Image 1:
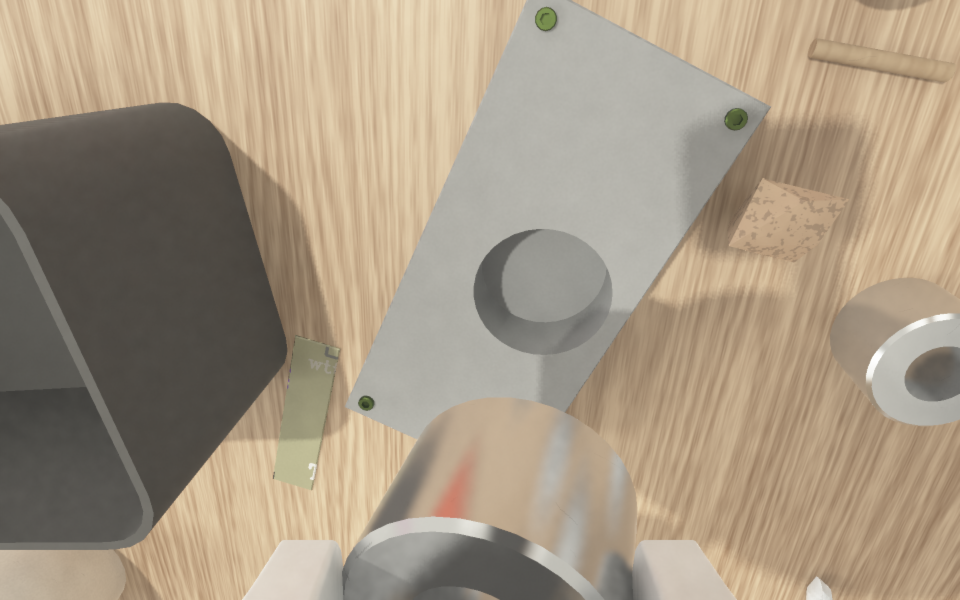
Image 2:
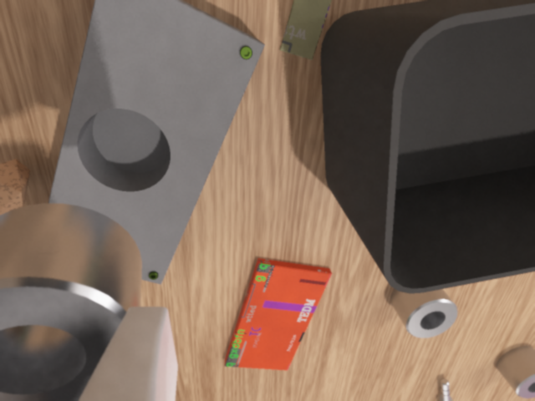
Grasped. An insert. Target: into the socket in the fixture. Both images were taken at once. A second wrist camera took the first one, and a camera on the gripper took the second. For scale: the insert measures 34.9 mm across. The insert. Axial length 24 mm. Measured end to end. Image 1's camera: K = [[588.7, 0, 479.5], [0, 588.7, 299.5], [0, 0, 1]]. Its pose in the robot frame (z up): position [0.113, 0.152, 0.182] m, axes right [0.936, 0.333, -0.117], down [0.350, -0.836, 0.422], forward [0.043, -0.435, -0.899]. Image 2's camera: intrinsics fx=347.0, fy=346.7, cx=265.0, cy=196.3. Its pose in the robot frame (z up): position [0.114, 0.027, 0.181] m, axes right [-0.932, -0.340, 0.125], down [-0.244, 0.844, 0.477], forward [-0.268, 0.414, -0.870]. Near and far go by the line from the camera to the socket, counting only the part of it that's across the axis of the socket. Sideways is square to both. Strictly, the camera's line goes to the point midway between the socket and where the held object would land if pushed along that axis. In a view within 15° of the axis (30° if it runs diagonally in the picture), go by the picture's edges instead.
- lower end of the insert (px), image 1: (518, 495)
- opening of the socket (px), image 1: (542, 294)
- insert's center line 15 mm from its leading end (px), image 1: (493, 575)
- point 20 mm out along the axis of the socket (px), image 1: (540, 330)
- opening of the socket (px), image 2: (125, 152)
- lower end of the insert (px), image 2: (61, 270)
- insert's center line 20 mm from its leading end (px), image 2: (37, 341)
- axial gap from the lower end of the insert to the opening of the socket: 73.4 mm
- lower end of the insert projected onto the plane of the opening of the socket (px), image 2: (130, 152)
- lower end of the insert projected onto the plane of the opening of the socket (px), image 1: (534, 294)
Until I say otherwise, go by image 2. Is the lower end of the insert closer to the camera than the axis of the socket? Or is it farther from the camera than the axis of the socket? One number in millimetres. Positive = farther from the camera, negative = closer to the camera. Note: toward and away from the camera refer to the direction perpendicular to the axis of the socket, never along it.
-1.2
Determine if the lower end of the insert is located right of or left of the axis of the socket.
right
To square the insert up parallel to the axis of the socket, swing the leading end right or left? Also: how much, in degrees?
right, 7 deg
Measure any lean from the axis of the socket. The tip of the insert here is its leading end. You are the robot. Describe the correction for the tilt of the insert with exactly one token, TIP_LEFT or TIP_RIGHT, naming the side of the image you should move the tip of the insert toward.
TIP_RIGHT
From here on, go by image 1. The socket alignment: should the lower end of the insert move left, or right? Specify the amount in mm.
right, 2.0 mm
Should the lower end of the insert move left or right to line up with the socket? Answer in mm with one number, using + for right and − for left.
2.0
